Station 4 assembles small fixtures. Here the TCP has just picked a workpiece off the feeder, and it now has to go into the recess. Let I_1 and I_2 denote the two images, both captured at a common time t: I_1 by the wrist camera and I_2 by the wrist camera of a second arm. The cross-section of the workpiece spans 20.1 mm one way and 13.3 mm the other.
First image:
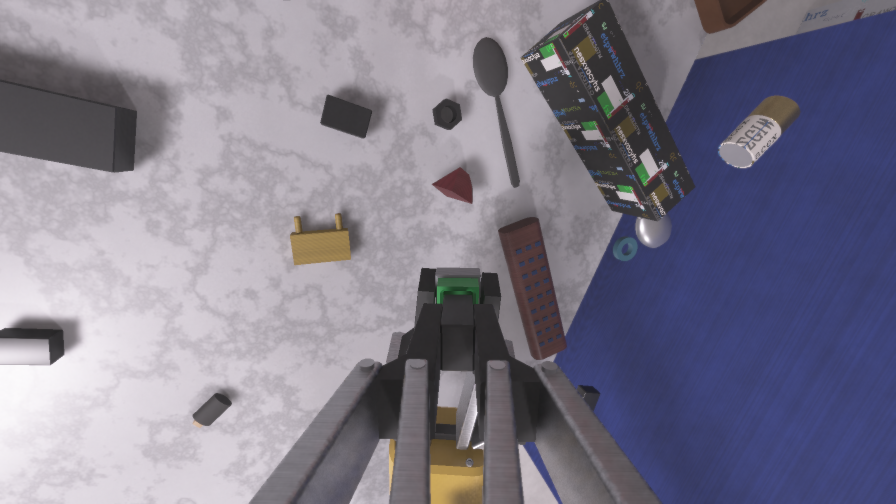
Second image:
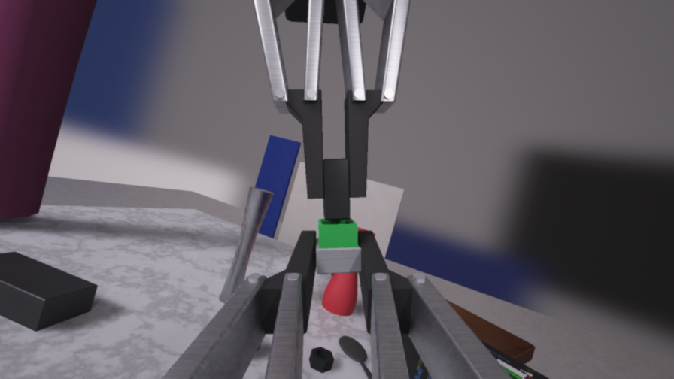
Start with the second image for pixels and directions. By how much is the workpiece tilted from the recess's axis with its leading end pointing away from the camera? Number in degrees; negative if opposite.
0
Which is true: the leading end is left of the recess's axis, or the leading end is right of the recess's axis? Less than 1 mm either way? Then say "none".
none
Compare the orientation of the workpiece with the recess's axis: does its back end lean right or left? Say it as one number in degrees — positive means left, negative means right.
0
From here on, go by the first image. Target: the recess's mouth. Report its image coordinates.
(457, 312)
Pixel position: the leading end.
(457, 314)
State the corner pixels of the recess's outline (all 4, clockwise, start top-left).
(442, 291), (473, 292), (472, 333), (442, 332)
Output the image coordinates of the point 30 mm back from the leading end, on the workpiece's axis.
(457, 347)
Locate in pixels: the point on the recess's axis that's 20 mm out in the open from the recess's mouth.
(457, 333)
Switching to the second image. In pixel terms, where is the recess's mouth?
(336, 221)
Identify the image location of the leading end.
(336, 217)
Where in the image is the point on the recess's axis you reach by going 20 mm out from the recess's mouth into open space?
(335, 184)
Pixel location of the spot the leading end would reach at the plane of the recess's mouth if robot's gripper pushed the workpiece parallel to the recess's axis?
(336, 221)
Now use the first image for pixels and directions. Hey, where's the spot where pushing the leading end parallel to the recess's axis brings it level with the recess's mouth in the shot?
(457, 312)
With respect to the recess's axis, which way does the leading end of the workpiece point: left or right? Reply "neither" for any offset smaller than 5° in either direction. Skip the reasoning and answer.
neither
